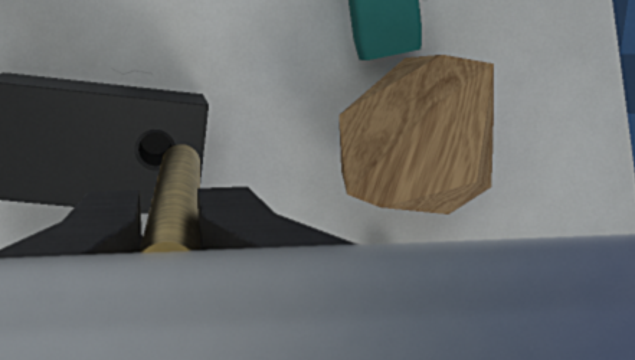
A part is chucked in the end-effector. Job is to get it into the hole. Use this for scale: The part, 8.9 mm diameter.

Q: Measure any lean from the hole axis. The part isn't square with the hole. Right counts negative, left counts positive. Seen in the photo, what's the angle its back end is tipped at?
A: 2.8°
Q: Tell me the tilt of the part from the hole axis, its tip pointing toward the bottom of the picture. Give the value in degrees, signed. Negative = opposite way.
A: -1.2
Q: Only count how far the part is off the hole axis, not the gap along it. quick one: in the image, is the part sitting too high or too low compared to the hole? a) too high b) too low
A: a
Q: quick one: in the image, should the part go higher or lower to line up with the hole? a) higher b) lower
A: b
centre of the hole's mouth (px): (155, 150)
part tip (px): (181, 163)
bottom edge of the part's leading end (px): (181, 182)
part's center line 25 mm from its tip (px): (178, 188)
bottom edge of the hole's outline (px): (155, 166)
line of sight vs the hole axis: 9.1°
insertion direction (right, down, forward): [-0.06, -0.29, 0.96]
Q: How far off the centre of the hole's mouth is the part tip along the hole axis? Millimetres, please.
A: Can't tell exactly when looking along the axis: probably 28 to 50 mm. A look from the side would help.
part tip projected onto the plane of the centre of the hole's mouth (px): (178, 142)
